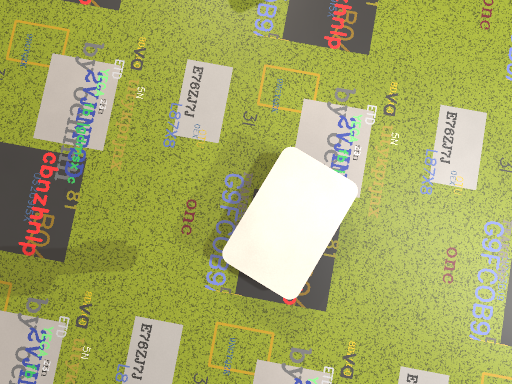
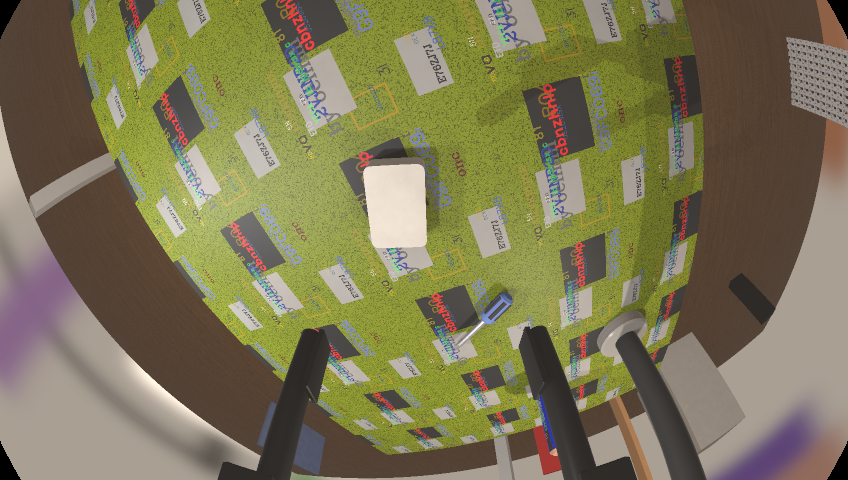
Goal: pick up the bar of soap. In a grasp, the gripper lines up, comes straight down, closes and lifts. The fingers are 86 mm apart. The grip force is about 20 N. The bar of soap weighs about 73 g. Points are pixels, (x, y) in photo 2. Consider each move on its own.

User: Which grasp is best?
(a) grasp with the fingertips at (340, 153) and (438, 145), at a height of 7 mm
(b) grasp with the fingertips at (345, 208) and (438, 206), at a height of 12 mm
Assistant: (b)
